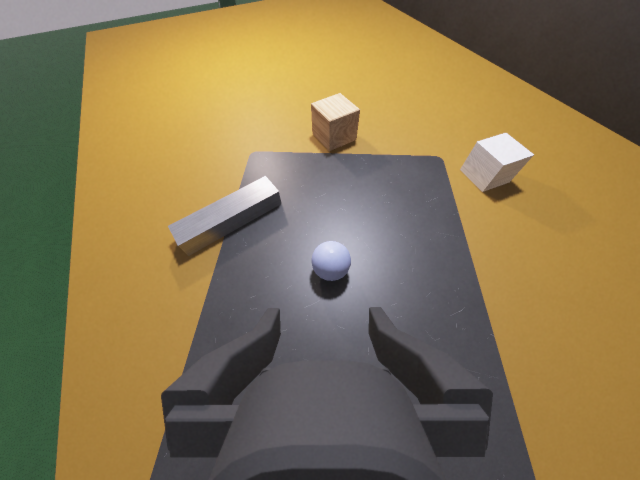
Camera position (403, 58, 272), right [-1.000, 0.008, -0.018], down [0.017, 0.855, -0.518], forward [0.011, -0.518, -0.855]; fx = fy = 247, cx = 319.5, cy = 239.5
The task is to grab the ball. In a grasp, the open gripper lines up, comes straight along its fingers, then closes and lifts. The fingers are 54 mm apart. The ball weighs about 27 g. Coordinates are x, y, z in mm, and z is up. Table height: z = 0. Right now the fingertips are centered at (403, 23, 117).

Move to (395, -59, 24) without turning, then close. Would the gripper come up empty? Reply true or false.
false
